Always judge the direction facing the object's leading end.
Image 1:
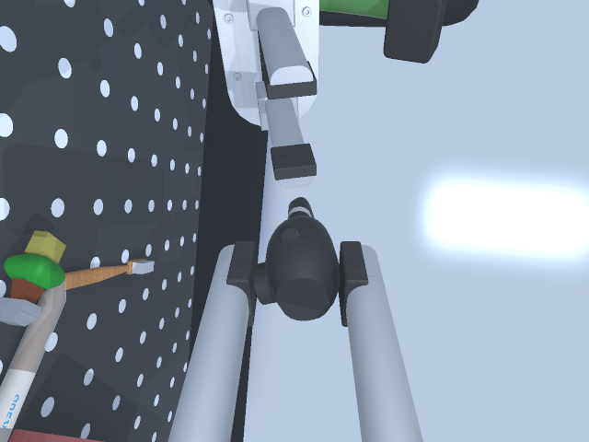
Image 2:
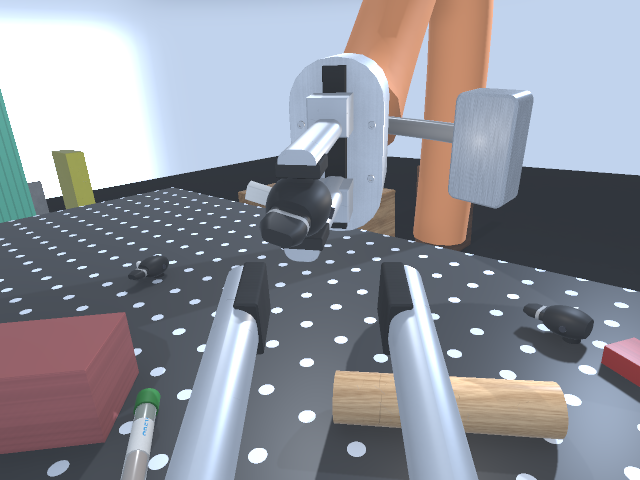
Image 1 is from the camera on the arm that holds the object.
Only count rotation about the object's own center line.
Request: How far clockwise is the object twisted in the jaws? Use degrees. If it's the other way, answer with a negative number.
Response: 16
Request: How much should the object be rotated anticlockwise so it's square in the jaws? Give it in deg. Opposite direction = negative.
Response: 16
